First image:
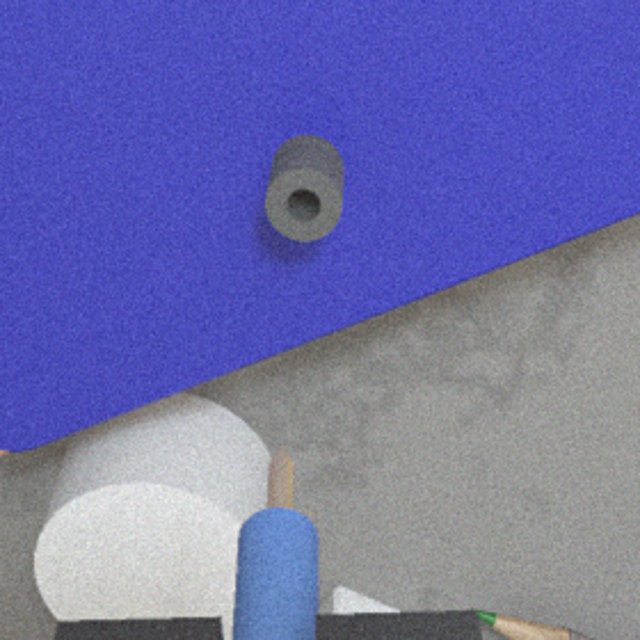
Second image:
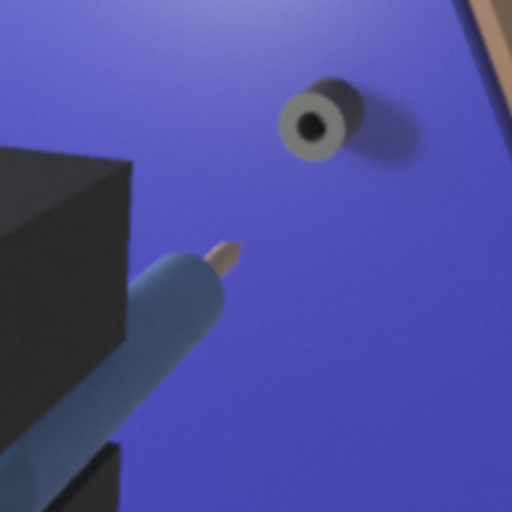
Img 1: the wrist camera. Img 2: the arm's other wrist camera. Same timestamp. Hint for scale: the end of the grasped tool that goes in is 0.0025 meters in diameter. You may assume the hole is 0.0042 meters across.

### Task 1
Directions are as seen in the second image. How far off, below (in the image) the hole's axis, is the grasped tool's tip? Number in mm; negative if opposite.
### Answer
0.5
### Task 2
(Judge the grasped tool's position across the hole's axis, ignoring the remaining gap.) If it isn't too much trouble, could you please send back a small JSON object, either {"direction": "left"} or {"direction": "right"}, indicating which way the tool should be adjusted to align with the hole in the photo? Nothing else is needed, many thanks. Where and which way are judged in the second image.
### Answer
{"direction": "left"}
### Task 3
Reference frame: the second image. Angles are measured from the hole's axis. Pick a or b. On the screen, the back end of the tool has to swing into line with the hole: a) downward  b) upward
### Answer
a
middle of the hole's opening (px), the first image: (303, 205)
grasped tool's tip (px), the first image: (281, 445)
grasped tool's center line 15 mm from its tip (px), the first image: (278, 537)
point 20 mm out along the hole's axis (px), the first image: (294, 282)
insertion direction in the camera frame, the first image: [0.02, -0.66, 0.75]
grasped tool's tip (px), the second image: (239, 243)
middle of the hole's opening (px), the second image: (311, 127)
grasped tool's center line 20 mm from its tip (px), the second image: (164, 313)
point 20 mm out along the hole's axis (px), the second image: (262, 168)
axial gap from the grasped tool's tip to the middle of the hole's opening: 43.7 mm
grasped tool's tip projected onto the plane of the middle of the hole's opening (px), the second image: (353, 134)
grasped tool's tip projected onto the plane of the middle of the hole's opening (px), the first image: (303, 250)
